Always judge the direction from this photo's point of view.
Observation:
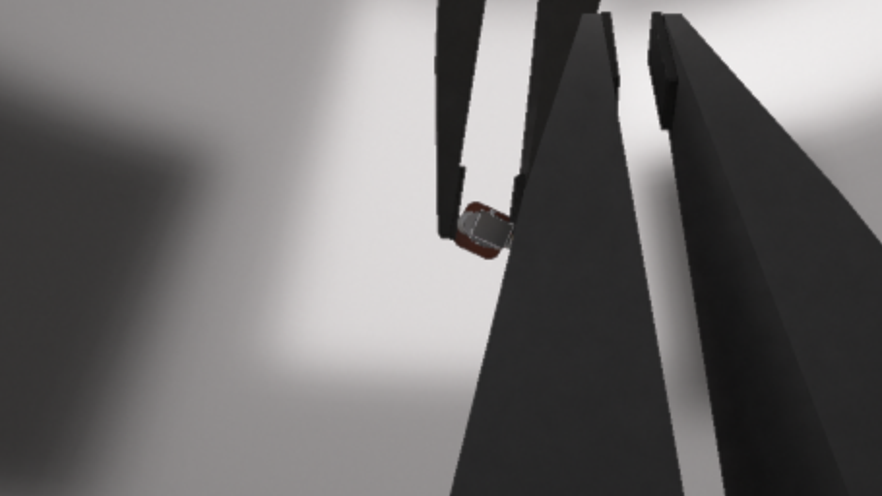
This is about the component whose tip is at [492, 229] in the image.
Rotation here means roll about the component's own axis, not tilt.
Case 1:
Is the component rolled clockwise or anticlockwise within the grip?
clockwise
